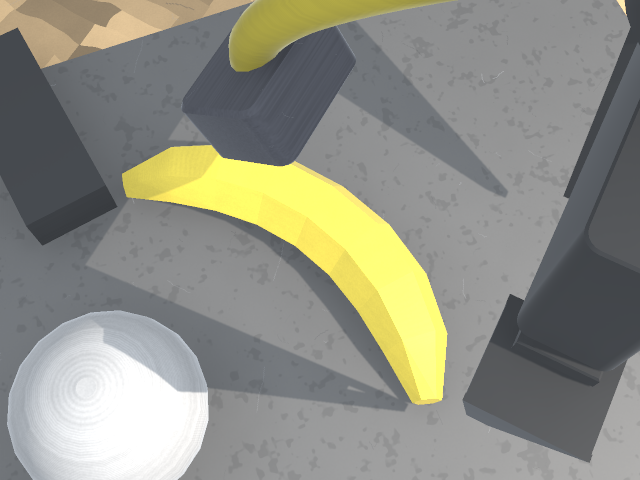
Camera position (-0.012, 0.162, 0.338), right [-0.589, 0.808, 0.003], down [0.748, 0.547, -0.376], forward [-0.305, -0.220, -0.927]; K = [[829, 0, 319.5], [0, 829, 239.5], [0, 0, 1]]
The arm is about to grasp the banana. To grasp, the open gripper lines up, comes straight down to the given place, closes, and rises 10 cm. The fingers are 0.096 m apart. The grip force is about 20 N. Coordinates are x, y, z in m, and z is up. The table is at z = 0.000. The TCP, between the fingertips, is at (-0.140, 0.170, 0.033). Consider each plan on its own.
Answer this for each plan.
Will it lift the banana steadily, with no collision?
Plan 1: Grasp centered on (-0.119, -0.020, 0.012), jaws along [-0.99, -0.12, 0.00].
No.
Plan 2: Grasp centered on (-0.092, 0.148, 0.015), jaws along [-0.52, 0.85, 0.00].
No.
